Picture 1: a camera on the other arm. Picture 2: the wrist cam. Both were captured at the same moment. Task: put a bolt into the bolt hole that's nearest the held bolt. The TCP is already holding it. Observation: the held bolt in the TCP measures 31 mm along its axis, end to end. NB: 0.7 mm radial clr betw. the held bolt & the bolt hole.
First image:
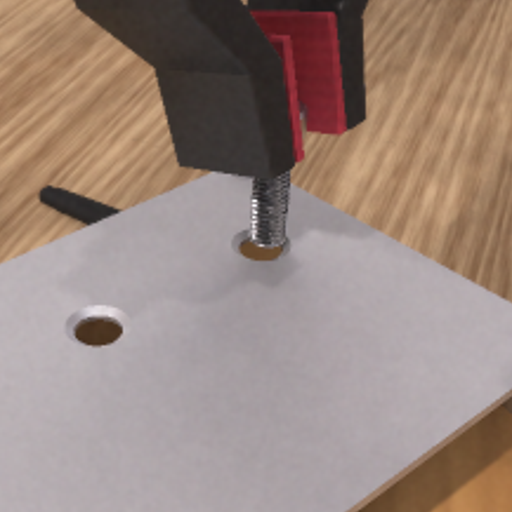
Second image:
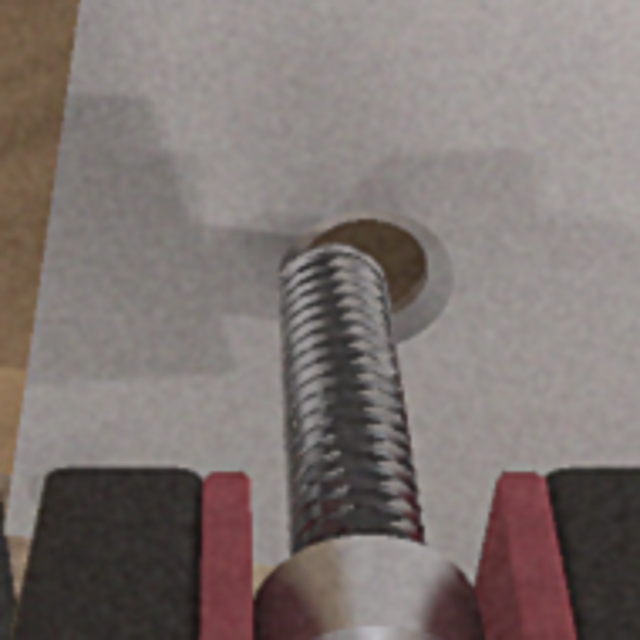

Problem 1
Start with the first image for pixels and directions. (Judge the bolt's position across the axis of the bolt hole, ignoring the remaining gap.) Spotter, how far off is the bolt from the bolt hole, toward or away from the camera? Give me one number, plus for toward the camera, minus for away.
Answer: -2 mm
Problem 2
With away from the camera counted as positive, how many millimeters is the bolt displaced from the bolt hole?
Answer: 2 mm
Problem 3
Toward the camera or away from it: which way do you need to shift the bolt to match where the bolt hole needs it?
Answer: Toward
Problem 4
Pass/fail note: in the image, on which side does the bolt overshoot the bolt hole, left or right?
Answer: Right
